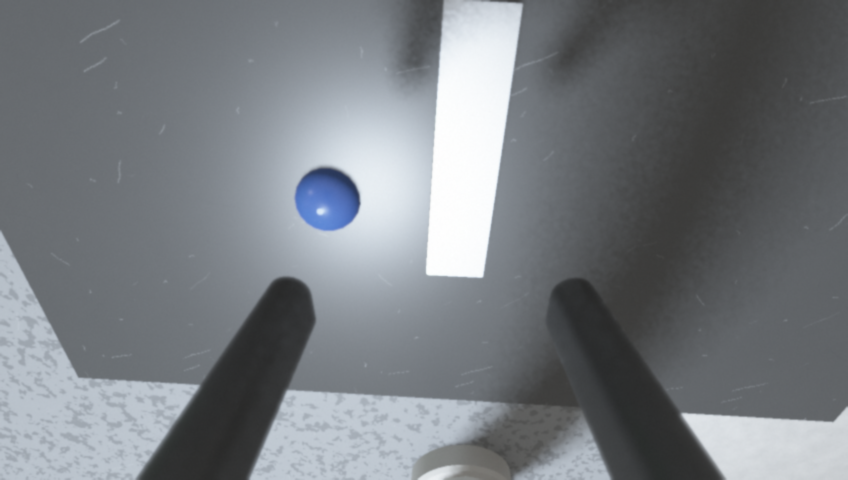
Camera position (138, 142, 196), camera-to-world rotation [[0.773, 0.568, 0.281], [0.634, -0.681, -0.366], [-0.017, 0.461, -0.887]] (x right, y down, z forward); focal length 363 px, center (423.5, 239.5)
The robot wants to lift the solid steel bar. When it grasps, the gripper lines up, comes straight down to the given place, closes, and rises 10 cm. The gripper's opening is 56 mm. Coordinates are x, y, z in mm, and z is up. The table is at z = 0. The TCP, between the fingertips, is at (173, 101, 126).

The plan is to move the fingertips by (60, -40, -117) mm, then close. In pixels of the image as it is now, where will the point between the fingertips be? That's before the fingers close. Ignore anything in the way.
(463, 278)

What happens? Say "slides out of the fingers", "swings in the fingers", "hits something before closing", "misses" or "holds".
misses
